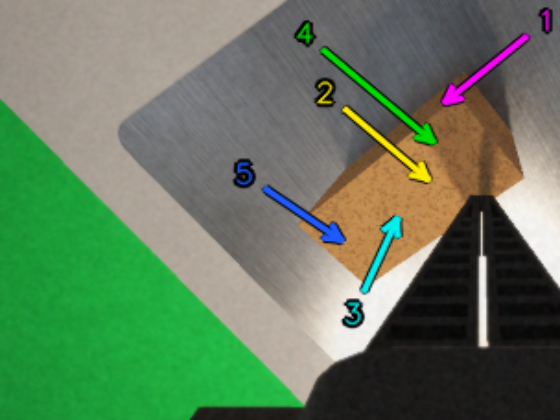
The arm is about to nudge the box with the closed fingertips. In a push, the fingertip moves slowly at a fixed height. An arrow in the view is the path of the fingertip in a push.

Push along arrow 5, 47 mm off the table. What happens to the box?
It slides, and turns counterclockwise by about 20° (seen from above).
